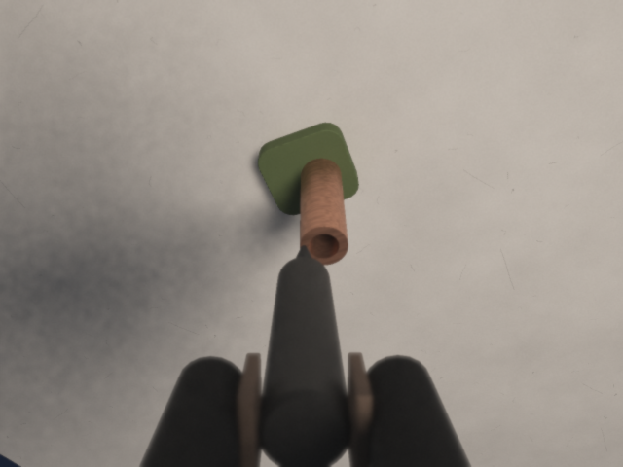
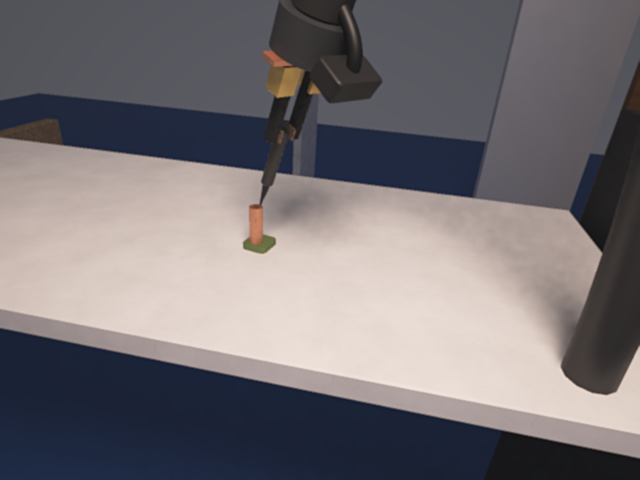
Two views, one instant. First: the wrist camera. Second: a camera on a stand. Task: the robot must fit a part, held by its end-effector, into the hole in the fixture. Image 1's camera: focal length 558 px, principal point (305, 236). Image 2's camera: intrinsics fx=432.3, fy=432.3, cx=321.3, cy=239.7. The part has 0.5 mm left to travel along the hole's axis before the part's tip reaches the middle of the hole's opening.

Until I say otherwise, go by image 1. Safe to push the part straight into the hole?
No. Tilt the part's tail end 22° away from the camera, pivoting on its tip. Shift the part 7.3 mm right. Then slide it straight in.
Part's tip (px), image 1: (303, 247)
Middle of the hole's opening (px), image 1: (324, 246)
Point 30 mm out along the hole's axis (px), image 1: (326, 303)
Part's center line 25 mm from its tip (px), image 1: (303, 269)
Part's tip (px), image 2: (260, 204)
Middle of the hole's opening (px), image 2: (255, 206)
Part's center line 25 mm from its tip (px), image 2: (264, 190)
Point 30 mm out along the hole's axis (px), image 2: (255, 184)
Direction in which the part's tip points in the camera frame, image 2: [-0.32, 0.69, 0.65]
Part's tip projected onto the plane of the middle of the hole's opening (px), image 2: (260, 205)
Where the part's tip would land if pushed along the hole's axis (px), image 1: (303, 247)

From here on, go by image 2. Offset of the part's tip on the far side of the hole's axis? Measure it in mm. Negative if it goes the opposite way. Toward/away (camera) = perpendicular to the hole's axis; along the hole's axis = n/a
4.7

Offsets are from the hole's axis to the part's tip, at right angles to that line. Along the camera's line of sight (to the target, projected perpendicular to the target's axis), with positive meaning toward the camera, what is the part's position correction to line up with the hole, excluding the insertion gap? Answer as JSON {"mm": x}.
{"mm": 4.7}
